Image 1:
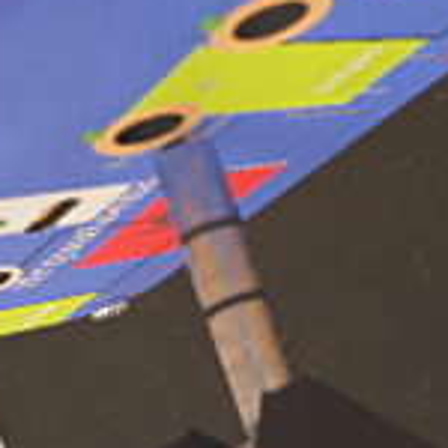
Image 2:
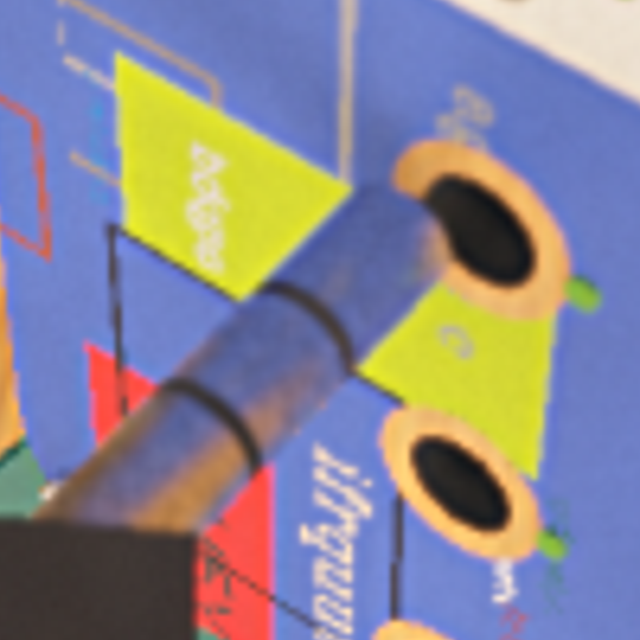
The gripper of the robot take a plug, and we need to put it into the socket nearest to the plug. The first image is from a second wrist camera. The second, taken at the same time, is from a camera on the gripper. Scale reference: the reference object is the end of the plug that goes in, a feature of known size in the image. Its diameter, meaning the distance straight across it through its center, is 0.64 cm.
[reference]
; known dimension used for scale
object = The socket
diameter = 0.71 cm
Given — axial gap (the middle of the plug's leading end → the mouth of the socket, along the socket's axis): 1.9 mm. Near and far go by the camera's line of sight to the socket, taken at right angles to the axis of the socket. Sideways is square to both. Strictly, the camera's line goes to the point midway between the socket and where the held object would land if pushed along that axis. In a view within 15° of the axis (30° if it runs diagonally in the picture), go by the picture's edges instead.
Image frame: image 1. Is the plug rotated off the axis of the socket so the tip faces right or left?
Right
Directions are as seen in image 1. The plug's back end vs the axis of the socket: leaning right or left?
Left
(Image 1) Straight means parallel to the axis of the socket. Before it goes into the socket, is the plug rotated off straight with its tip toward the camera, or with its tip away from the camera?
It's rotated with its tip away from the camera.
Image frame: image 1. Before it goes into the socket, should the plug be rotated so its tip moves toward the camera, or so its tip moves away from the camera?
It should be rotated so its tip moves toward the camera.
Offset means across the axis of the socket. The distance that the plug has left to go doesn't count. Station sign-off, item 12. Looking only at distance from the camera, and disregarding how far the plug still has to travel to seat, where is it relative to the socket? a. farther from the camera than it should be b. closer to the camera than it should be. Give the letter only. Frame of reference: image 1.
a
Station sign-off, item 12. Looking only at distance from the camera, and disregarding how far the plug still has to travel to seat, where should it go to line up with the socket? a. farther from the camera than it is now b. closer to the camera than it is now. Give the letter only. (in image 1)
b
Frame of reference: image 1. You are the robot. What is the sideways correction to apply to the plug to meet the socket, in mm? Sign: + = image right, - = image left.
-2.2 mm
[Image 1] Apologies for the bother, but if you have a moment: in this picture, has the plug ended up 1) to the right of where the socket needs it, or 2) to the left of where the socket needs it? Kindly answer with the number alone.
1
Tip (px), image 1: (180, 145)
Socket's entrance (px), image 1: (149, 129)
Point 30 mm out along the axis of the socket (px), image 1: (262, 419)
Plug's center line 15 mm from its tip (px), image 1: (231, 287)
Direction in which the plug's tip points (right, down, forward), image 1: [-0.36, -0.92, 0.15]
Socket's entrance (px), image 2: (480, 231)
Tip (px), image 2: (409, 222)
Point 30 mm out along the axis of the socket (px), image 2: (81, 617)
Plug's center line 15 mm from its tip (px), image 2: (228, 410)
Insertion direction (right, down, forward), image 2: [0.61, -0.59, 0.53]
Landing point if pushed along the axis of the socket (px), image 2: (432, 200)
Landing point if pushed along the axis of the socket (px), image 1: (173, 128)
